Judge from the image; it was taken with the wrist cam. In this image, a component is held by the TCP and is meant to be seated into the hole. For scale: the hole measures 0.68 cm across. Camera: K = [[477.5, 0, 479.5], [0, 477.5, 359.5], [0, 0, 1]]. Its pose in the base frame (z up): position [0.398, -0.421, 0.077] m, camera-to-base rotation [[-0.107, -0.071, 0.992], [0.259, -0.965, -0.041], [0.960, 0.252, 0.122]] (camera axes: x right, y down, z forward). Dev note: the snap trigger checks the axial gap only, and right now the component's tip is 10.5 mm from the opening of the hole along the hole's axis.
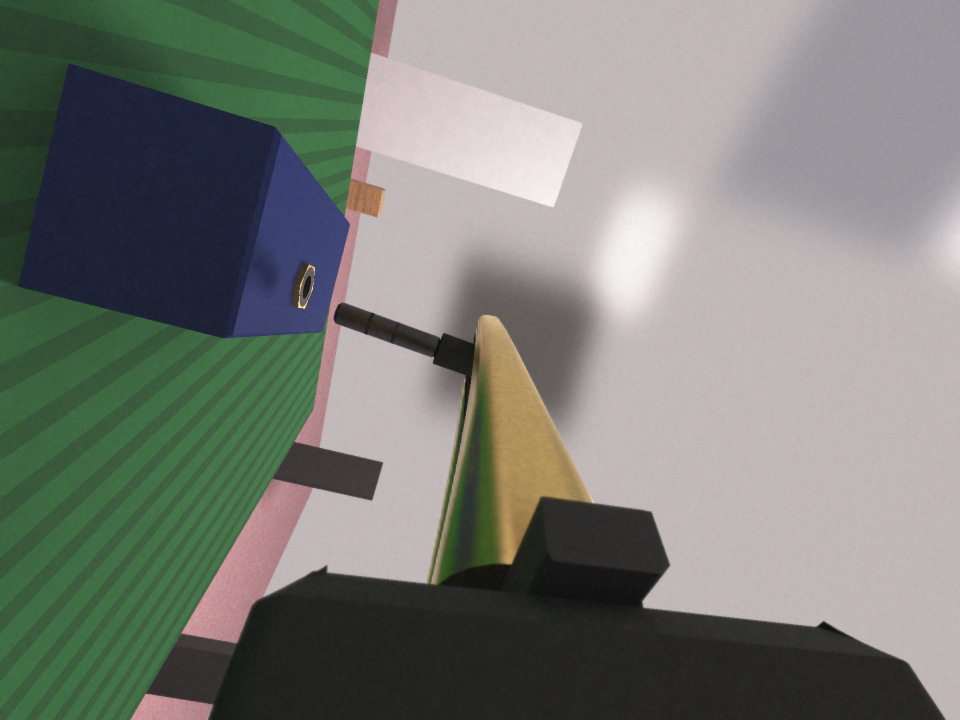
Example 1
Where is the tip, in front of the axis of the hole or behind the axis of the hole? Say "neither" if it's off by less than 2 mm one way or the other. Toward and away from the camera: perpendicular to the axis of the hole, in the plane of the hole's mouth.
In front
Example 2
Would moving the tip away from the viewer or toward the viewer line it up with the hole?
Away
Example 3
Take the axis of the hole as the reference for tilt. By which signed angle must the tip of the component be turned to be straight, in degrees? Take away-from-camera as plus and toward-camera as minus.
+3°
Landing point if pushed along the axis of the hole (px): (297, 301)
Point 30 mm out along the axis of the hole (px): (409, 314)
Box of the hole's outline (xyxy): [302, 275, 310, 298]
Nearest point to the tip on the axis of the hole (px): (343, 297)
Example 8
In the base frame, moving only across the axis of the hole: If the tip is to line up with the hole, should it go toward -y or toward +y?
+y
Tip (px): (336, 311)
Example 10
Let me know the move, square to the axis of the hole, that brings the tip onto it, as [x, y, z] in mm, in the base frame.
[5.5, 4.5, 0.0]
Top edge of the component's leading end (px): (338, 304)
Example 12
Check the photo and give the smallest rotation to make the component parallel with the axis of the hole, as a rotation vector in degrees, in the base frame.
[-5, -3, 0]
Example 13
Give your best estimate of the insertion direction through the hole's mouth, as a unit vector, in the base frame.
[0.00, 0.00, -1.00]
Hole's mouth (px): (306, 287)
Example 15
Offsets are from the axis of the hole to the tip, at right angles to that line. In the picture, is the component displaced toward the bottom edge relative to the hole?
Yes
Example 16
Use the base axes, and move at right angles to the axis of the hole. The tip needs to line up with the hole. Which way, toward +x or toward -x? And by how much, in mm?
+x, 5.5 mm
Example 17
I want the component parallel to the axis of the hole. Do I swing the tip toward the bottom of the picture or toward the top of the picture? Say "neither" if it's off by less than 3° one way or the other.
Down
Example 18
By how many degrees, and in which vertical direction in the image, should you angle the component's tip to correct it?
5° down
